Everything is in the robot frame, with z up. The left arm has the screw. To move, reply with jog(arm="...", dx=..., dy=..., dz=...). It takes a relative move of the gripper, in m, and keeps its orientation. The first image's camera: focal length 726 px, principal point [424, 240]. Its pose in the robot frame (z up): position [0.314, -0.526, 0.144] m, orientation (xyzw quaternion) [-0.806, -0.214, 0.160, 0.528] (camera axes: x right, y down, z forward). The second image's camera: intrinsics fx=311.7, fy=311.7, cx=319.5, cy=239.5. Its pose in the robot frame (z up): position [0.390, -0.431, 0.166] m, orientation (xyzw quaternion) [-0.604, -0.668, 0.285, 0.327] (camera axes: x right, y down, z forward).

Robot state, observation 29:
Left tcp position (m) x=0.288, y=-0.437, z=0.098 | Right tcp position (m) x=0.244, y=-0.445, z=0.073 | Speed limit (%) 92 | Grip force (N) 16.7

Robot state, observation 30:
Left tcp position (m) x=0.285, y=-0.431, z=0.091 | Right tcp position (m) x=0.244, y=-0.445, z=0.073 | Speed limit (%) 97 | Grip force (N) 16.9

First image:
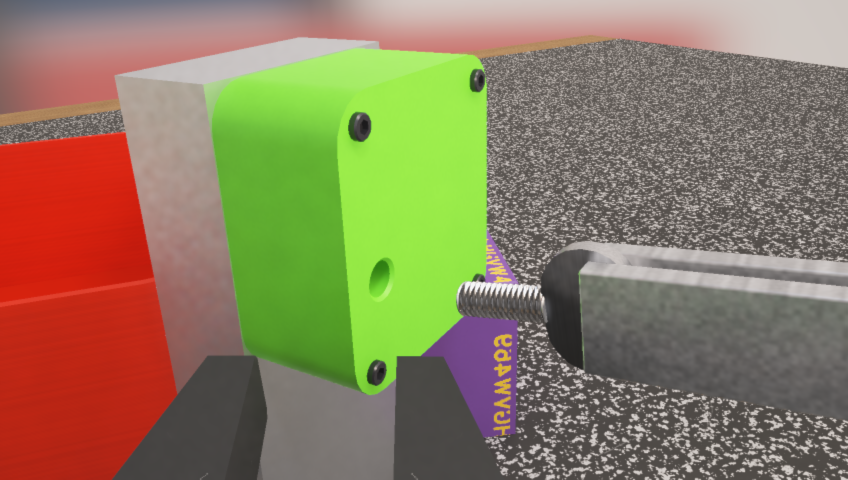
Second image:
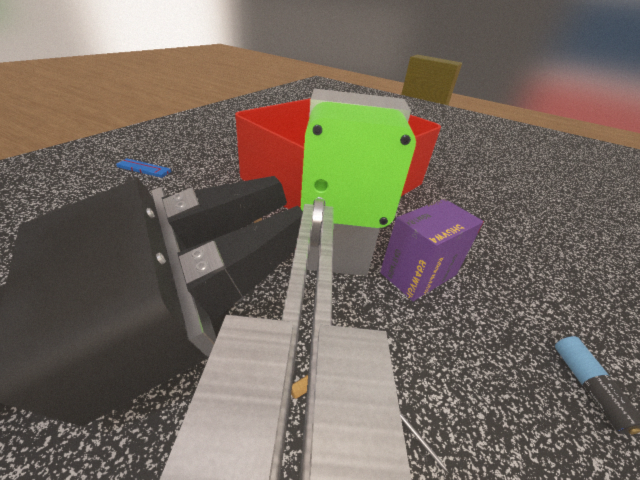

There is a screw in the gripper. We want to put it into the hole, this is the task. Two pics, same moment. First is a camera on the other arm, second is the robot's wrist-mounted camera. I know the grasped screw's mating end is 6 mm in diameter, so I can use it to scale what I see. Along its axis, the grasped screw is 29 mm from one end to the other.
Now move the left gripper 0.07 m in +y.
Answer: jog(arm="left", dx=0.000, dy=0.070, dz=0.000)
